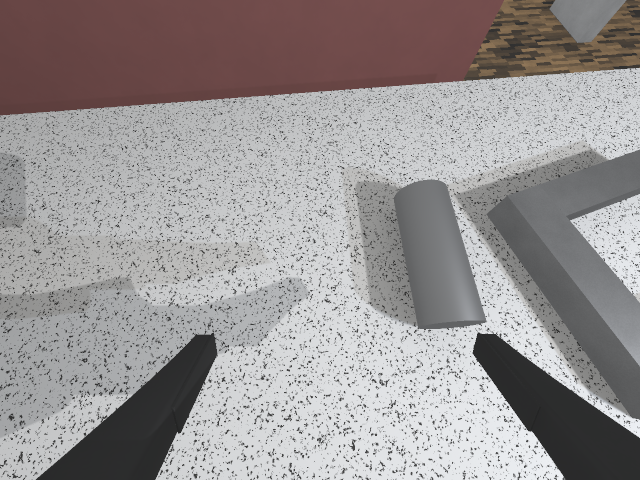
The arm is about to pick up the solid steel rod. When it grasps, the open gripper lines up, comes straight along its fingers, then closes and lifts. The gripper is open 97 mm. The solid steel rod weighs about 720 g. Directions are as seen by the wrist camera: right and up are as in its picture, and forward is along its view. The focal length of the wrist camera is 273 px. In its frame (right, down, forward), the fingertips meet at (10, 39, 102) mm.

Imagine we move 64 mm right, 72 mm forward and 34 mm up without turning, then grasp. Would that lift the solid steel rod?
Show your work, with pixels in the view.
Open fingertips: (359, 246) and (511, 246)
Their height above the table: 22 mm
Way in: clear.
The fingers overlap it by 26 mm from their tips.
Width at the pads: 36 mm
Once gripped, the pads press on it about 5° from head-on.
Weight: about 720 g
Center of mass: (433, 253)
The pads can hold that.
Answer: Yes

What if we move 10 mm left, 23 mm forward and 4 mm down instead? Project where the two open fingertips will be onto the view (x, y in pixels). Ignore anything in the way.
(213, 332) and (424, 332)
